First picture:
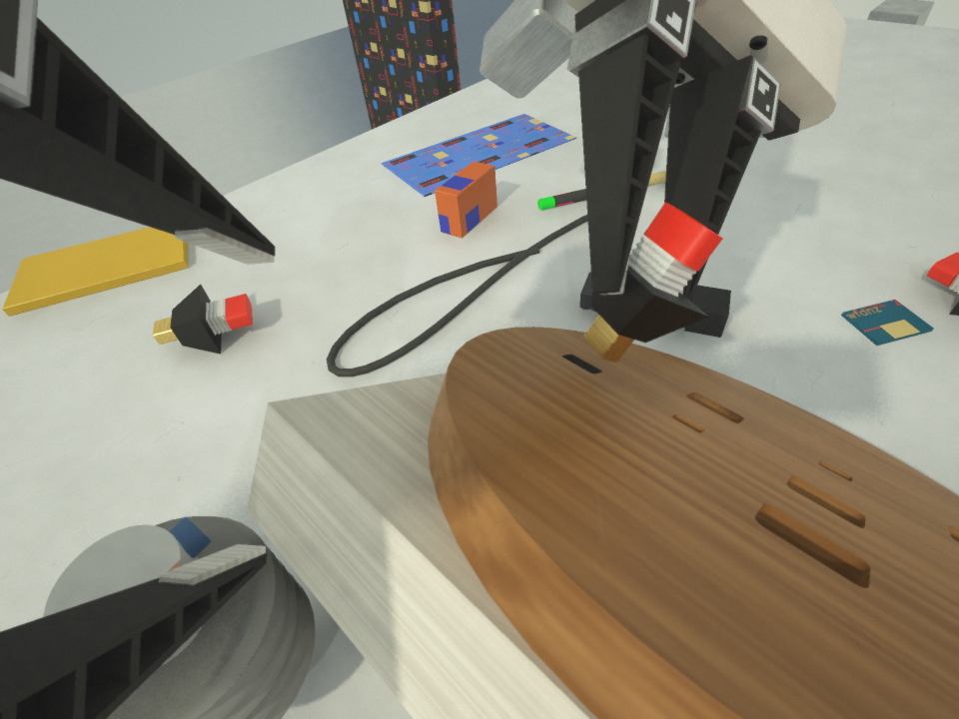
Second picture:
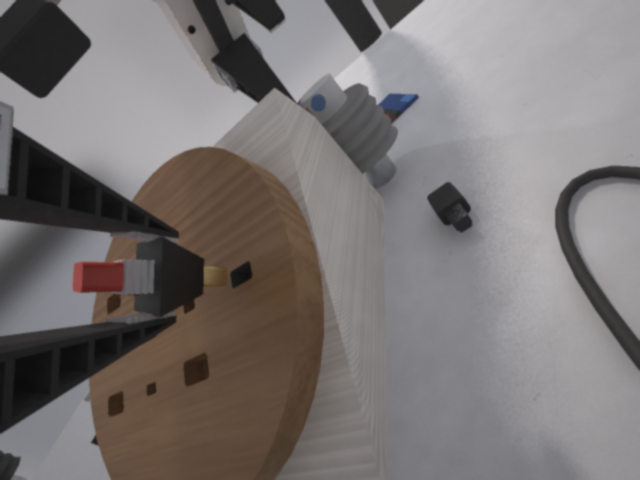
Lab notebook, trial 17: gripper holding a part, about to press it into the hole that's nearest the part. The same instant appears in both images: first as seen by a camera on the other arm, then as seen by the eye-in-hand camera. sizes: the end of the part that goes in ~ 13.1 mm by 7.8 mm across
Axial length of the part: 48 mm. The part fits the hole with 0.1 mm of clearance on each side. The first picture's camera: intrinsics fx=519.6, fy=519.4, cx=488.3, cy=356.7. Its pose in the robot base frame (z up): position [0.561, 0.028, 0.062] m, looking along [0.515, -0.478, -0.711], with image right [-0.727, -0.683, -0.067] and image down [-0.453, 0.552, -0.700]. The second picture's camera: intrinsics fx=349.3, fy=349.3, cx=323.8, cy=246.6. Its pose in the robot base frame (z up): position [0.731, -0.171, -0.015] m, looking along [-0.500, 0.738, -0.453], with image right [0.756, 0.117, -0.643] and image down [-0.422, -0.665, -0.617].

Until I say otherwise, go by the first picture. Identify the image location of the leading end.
(600, 349)

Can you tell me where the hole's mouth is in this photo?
(582, 363)

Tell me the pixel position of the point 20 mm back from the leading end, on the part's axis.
(636, 299)

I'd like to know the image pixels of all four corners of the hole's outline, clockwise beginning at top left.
(560, 355), (571, 353), (604, 371), (593, 374)

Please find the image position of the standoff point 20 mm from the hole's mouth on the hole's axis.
(605, 308)

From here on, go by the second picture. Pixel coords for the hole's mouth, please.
(240, 274)

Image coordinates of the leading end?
(220, 276)

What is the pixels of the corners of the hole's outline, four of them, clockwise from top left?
(229, 272), (249, 259), (253, 277), (232, 289)

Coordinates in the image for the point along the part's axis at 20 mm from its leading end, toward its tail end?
(169, 276)

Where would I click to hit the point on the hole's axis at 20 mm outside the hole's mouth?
(198, 269)

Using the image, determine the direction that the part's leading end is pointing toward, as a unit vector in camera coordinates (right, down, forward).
[0.74, 0.05, 0.67]

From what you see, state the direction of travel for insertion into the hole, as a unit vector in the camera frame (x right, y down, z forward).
[0.61, 0.16, 0.78]

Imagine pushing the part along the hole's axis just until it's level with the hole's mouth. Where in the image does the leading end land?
(235, 278)

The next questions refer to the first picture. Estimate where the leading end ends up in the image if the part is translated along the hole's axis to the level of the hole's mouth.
(591, 369)

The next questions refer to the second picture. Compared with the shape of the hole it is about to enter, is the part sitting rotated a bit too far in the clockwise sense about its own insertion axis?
Yes

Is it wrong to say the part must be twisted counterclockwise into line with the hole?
No

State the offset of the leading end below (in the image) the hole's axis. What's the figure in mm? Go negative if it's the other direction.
2

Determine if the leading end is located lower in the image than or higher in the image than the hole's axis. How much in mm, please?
Lower, 2 mm

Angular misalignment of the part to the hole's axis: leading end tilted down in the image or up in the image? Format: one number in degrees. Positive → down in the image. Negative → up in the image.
-7

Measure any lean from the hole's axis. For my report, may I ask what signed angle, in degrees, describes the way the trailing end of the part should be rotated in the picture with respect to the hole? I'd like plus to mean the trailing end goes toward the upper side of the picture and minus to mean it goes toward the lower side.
+7°

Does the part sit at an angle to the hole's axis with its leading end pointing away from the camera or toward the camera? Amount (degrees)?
Toward, 10°

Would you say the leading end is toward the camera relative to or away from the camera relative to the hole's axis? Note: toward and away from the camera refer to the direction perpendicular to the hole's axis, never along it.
Away

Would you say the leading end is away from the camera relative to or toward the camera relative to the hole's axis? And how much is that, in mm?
Away, 4 mm
